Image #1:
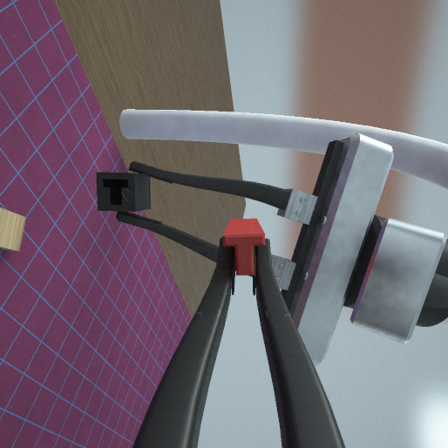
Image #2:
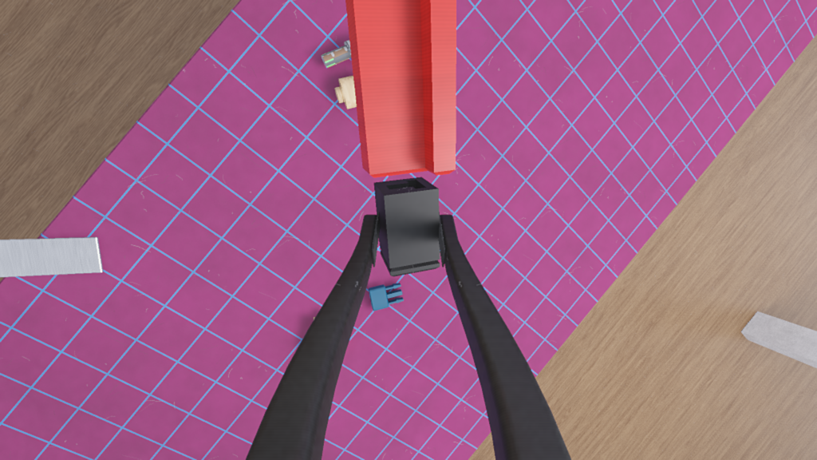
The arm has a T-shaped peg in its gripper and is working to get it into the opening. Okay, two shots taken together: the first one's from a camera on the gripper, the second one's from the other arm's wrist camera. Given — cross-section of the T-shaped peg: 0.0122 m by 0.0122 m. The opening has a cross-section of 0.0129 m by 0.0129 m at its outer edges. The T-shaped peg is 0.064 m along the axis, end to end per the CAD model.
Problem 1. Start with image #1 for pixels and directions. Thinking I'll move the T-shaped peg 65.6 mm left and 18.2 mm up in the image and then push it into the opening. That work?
Not yet. Turn the T-shaped peg 3° clockwise, as seen from its rear end. Then make that move, and slide it straight in.
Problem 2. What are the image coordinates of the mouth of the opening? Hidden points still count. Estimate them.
[115, 192]
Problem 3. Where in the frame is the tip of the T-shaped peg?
[243, 231]
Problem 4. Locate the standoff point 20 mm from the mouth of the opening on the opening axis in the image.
[100, 191]
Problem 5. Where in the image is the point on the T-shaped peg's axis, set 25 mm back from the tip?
[244, 238]
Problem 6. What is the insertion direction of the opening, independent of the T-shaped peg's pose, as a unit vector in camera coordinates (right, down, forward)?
[0.01, -0.16, 0.99]
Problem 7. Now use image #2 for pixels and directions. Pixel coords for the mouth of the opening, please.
[404, 185]
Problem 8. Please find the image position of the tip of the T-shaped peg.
[404, 171]
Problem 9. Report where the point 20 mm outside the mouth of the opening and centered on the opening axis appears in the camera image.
[401, 129]
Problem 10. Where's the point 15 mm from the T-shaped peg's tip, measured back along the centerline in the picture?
[398, 66]
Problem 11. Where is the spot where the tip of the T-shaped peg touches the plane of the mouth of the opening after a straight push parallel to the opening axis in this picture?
[410, 281]
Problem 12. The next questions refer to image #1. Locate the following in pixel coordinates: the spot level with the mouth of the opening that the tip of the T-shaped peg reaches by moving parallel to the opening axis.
[244, 227]
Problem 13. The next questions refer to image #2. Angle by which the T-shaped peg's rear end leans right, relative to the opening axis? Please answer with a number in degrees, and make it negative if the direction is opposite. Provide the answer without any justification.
0
